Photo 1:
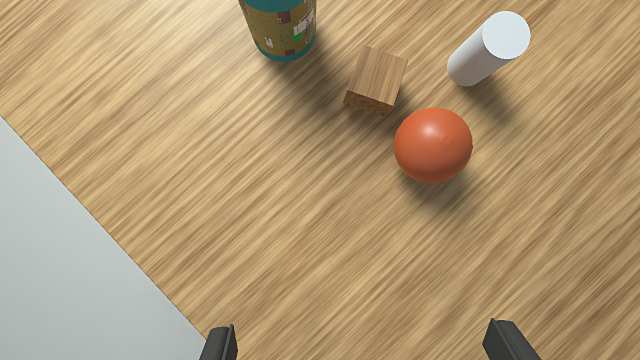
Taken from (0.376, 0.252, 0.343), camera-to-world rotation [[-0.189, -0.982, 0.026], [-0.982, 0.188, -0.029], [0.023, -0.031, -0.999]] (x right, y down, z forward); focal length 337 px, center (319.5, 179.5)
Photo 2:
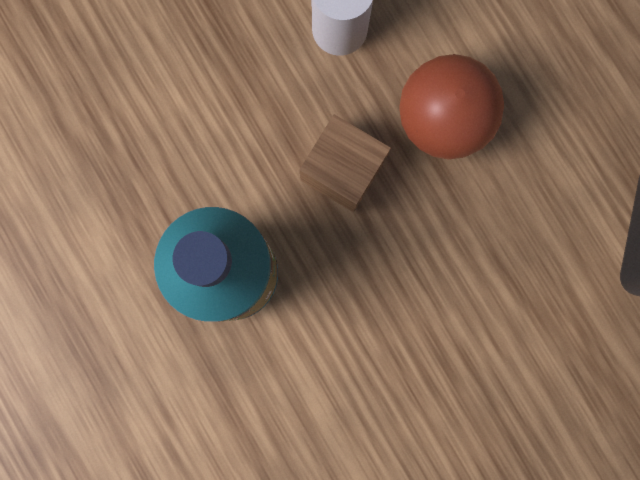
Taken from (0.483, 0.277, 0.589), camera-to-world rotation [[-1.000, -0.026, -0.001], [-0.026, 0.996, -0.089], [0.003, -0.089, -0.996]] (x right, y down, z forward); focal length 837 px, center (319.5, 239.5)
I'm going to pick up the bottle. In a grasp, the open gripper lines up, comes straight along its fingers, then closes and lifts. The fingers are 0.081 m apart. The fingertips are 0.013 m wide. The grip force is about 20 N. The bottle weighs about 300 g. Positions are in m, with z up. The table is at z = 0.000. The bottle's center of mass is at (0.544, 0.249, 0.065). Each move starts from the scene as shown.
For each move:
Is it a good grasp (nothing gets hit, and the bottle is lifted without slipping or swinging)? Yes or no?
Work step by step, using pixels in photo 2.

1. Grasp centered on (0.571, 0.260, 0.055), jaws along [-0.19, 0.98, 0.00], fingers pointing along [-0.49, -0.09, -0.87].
Open fingertips: (170, 222) and (189, 347)
Their height above the table: 0.055 m
Way in: clear.
The fingers overlap it by 0.019 m from their tips.
They meet a corner or a slope.
That's too steep for friction to hold.
Answer: No

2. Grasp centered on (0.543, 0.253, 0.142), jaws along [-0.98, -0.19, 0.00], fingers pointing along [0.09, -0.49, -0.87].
Open fingertips: (130, 279) and (280, 255)
Their height above the table: 0.142 m
Way in: clear.
The fingers overlap it by 0.021 m from their tips.
Width at the pads: 0.027 m
Once gripped, the pads press on it head-on.
Weight: about 300 g
Center of mass: (220, 268)
The pads can hold that.
Answer: Yes
